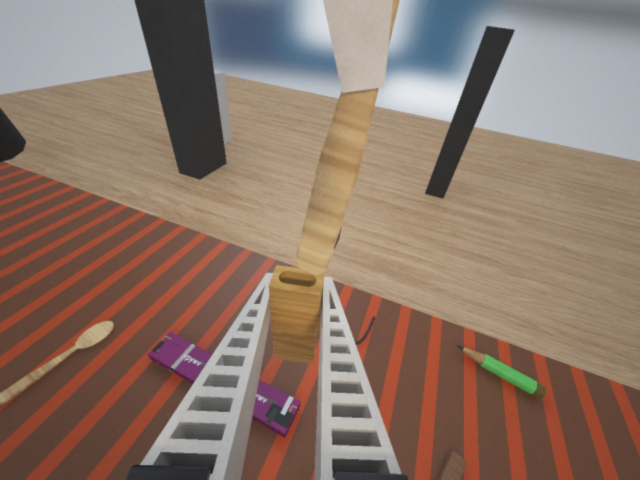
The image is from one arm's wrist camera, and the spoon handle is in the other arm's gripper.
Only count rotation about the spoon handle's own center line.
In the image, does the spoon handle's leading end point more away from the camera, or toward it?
away

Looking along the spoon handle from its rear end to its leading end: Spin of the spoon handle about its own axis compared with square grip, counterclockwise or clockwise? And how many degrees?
clockwise, 11°

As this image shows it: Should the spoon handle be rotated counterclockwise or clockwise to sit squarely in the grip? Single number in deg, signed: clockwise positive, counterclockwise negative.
-11
